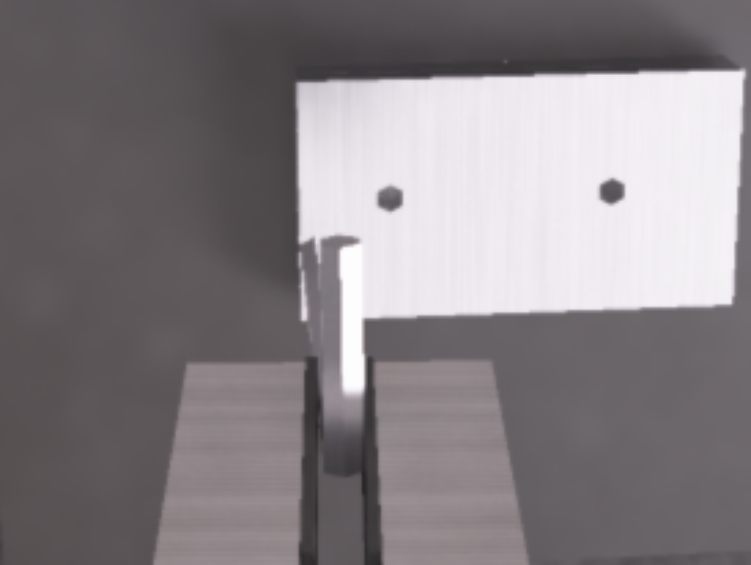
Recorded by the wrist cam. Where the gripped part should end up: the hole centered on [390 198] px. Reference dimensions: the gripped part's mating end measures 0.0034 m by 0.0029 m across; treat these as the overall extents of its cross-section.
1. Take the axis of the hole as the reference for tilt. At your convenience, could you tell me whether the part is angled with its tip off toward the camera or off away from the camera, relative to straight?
Away

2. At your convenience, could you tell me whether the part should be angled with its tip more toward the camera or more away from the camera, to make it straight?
Toward

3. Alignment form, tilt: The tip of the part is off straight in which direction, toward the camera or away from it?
The tip is off straight by 3.1° away from the camera.

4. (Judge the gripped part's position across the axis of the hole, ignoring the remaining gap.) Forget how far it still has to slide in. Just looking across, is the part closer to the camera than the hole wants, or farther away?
closer

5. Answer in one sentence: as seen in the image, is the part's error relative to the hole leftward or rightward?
Its error is leftward.

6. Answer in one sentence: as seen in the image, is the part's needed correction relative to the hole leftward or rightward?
Its needed correction is rightward.
